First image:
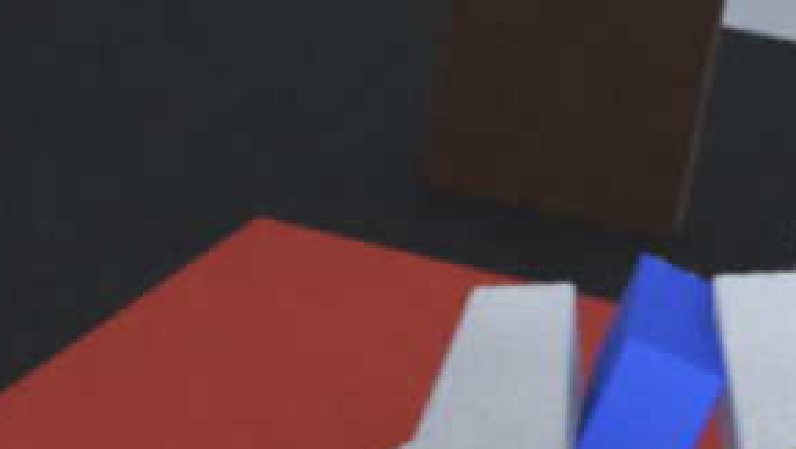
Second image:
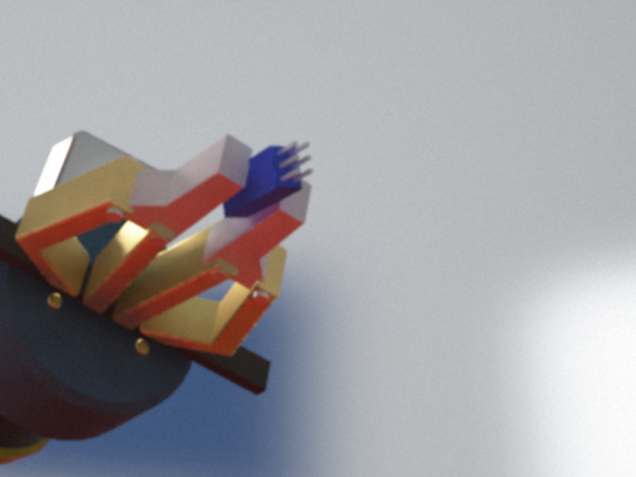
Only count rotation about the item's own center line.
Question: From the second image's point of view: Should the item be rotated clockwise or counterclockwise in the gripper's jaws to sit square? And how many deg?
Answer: clockwise, 27°

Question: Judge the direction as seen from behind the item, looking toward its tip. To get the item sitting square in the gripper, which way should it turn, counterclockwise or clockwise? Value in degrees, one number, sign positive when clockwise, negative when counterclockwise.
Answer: -27
